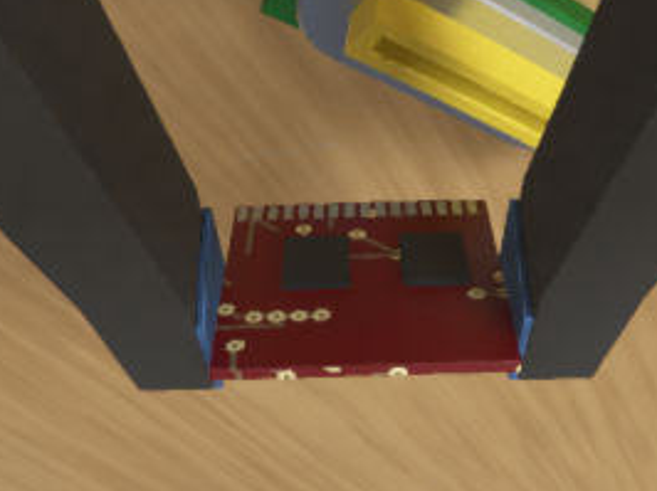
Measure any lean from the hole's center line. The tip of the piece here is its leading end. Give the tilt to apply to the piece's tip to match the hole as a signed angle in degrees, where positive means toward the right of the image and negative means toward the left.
+6.0°
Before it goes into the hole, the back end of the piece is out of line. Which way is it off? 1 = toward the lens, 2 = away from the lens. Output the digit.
1
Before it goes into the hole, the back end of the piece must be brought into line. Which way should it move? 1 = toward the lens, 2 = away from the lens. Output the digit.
2
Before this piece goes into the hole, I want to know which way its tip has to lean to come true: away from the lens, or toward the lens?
Toward the lens
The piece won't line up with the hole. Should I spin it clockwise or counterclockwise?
Spin it 33.8° clockwise.
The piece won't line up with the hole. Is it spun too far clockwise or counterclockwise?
It's spun 33.8° too far counterclockwise.
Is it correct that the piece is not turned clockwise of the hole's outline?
Yes
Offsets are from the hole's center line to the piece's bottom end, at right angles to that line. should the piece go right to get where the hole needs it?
yes
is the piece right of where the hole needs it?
no
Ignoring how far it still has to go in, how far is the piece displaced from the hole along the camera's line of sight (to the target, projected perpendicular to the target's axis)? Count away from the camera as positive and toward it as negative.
+2.6 mm
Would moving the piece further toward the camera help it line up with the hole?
Yes
